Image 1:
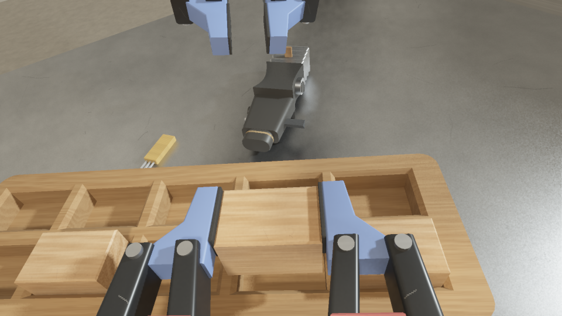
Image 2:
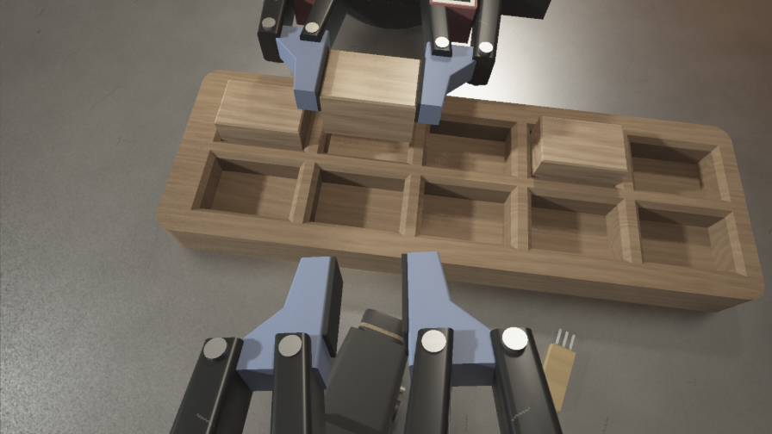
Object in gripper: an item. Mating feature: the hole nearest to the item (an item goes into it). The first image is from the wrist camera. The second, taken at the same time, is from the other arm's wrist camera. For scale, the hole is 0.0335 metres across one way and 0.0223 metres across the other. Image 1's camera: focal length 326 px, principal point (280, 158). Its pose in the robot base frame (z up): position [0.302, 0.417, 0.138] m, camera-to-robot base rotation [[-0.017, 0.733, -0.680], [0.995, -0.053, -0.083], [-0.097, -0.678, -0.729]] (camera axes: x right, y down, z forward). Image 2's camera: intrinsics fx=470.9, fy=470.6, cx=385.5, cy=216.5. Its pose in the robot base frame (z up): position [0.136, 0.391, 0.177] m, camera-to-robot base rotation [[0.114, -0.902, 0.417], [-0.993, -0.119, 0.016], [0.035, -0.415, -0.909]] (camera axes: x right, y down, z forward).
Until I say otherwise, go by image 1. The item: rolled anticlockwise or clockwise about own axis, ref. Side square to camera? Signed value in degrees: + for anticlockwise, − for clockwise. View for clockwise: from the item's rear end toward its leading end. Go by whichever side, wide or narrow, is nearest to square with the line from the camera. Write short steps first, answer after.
Across its leading end, its midline runs from (233, 247) to (318, 245)
Square to the camera, that would run from (233, 256) to (316, 236)
So it's rolled about 13° clockwise
Answer: -13
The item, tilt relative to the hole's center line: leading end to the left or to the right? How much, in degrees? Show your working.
Leading end at (275, 246)
20 mm back along its center line: (268, 216)
If it were straight, that would be at (268, 216)
The difference has a component of 0.0 px to the left
At about 3.14 px/mm, that's 0.0 / 3.14 = 0.0 mm
Its rear end leans asin(0.0 / 20) = 0° that way
Answer: 0 degrees
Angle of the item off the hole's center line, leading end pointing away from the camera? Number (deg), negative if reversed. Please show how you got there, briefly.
Leading end at (275, 246)
20 mm back along its center line: (268, 216)
If it were straight, that would be at (268, 216)
The difference has a component of 0.0 px nearer to the camera
At about 2.65 px/mm, that's 0.0 / 2.65 = 0.0 mm
Its rear end leans asin(0.0 / 20) = 0° that way
Answer: 0
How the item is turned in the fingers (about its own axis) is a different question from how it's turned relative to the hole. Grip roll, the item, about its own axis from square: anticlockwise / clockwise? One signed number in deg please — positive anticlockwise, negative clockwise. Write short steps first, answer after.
Across its leading end, its midline runs from (233, 247) to (318, 245)
Square in the fingers, that would run from (233, 247) to (318, 245)
So it's rolled about 0°
Answer: 0
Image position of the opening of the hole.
(281, 259)
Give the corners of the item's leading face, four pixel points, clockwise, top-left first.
(236, 224), (317, 221), (320, 272), (230, 274)
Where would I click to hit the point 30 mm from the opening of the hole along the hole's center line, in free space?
(272, 217)
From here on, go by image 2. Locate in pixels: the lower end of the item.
(371, 115)
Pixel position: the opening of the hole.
(368, 131)
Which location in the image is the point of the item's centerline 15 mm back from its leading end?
(371, 89)
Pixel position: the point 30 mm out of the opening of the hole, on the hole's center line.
(368, 80)
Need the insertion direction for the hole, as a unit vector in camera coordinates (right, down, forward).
[-0.04, 0.42, 0.91]
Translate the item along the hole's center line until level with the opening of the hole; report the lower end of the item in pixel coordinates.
(371, 131)
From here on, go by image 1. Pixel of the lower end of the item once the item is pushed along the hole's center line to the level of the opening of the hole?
(278, 259)
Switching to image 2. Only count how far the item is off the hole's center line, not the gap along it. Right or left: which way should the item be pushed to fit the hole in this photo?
It should be pushed to the left.
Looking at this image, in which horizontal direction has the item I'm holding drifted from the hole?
To the right.
